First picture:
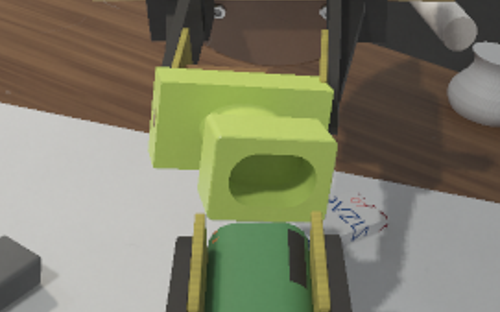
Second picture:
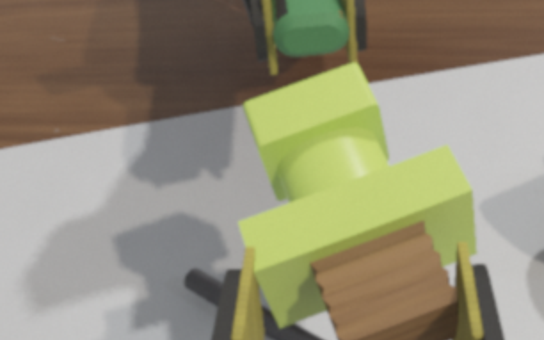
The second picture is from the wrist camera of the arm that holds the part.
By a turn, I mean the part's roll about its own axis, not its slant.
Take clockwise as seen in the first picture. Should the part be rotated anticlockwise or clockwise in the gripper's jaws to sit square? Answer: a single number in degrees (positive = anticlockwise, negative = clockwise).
8
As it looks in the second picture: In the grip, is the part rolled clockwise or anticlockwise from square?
anticlockwise
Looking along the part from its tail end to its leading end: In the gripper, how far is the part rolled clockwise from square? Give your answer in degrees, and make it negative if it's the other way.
-8
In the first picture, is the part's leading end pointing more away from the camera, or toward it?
toward
